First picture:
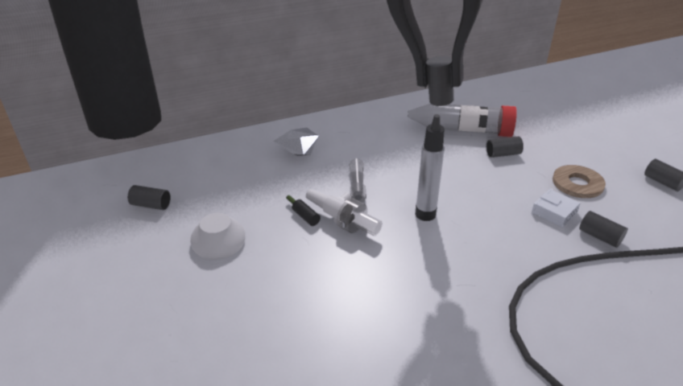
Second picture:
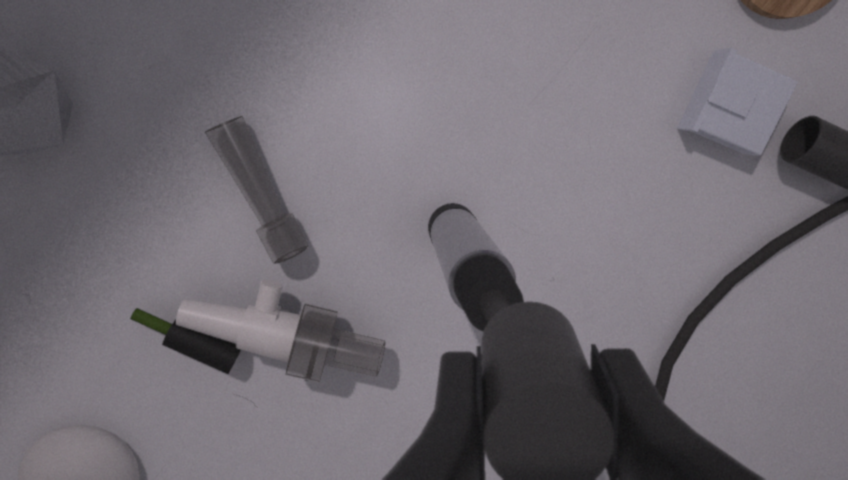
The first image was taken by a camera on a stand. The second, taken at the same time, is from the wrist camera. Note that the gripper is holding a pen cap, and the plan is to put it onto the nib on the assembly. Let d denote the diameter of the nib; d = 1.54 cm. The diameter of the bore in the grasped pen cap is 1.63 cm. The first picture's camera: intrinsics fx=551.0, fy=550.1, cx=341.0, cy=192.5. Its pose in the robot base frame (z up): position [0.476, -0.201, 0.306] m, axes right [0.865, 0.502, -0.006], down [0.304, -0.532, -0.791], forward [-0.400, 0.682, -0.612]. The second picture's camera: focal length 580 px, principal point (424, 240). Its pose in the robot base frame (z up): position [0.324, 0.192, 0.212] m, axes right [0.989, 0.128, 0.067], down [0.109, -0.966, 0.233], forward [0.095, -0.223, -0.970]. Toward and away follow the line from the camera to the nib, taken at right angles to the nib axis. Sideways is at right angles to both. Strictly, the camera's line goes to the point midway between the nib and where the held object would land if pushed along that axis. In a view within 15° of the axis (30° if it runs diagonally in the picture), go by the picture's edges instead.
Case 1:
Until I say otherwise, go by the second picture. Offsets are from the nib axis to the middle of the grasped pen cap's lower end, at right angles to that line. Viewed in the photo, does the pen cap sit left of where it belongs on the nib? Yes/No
No
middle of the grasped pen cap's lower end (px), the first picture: (441, 100)
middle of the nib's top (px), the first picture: (436, 115)
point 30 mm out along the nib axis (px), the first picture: (441, 79)
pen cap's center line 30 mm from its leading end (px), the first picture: (439, 62)
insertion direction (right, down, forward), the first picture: [0.01, 0.79, 0.61]
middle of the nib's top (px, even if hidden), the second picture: (504, 323)
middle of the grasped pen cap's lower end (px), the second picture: (528, 345)
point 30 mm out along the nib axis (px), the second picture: (541, 391)
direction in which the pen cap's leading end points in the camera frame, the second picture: [0.09, -0.26, 0.96]
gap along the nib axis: 12.9 mm
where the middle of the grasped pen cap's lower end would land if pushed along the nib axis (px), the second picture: (514, 320)
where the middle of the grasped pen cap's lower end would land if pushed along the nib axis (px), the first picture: (439, 115)
